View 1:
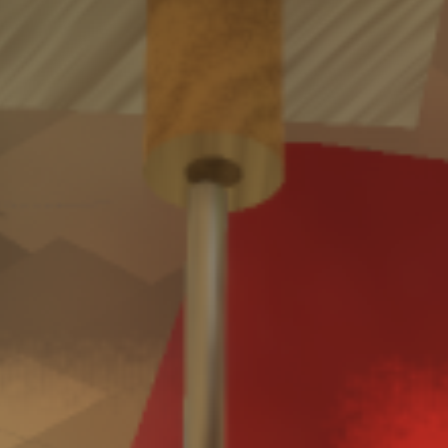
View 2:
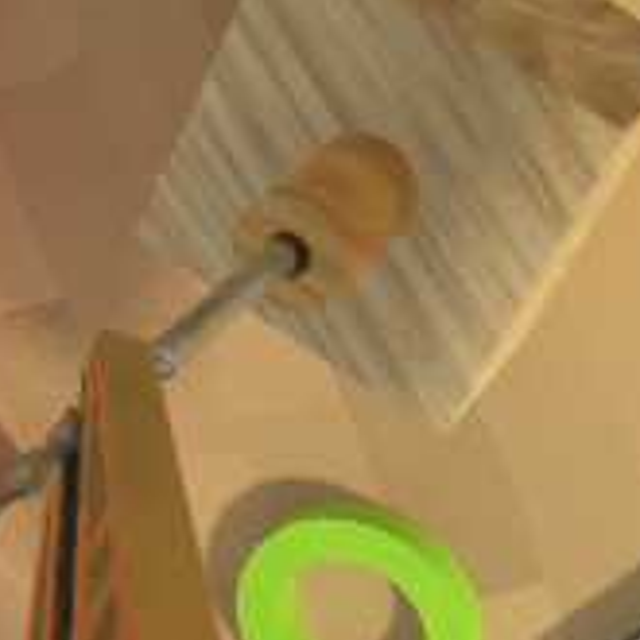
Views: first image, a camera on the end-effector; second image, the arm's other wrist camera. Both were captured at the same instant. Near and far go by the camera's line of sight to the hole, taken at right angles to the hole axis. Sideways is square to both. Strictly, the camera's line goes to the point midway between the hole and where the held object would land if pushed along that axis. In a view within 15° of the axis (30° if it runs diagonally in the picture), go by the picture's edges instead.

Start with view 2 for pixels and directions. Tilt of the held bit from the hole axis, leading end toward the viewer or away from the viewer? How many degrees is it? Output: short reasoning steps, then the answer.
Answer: Leading end at (281, 254)
50 mm back along its center line: (23, 479)
If it were straight, that would be at (24, 480)
The difference has a component of 0.6 px away from the viewer
At about 9.67 px/mm, that's 0.6 / 9.67 = 0.1 mm
Its rear end leans asin(0.1 / 50) = 0° that way
Final answer: 0°
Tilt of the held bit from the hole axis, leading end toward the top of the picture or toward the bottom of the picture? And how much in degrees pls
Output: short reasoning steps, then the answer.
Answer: Leading end at (281, 254)
50 mm back along its center line: (23, 479)
If it were straight, that would be at (24, 480)
The difference has a component of 0.9 px toward the top of the picture
At about 12.8 px/mm, that's 0.9 / 12.8 = 0.1 mm
Its rear end leans asin(0.1 / 50) = 0° that way
Final answer: 0°
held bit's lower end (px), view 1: (207, 189)
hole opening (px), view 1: (213, 173)
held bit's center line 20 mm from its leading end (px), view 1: (204, 400)
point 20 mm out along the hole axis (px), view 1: (211, 382)
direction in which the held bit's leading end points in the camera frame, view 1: [-0.01, -0.94, 0.35]
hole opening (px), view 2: (287, 255)
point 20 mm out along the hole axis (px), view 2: (198, 334)
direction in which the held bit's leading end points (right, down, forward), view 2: [0.42, -0.45, 0.79]
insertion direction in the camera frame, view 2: [0.42, -0.45, 0.79]
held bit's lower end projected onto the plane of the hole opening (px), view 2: (287, 249)
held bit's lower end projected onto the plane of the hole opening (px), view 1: (207, 174)
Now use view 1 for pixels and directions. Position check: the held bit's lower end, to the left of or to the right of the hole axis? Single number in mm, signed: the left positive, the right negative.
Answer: +0.5
